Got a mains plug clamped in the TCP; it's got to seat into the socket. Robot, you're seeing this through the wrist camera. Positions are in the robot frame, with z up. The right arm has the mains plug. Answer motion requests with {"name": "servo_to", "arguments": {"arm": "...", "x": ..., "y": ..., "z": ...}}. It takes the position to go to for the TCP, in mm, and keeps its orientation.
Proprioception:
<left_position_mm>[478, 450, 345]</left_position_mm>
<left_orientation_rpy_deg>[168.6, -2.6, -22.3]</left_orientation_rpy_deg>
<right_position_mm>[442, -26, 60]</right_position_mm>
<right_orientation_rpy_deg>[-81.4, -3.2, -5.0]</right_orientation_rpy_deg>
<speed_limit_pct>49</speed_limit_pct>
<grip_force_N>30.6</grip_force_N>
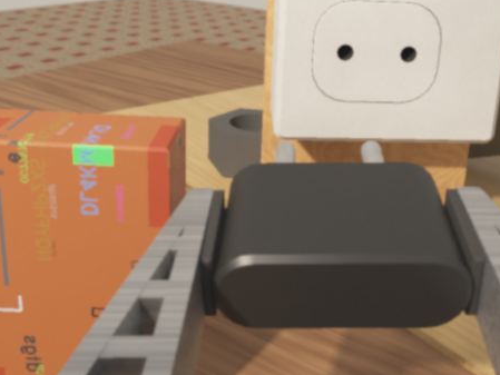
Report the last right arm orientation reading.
[-81.4, -3.2, -5.0]
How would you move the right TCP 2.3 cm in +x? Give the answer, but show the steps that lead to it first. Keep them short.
Now at [442, -26, 60]
Move by [23, 0, 0]
x: 442 + 23 = 465
y: -26 + 0 = -26
z: 60 + 0 = 60
So: {"name": "servo_to", "arguments": {"arm": "right", "x": 465, "y": -26, "z": 60}}
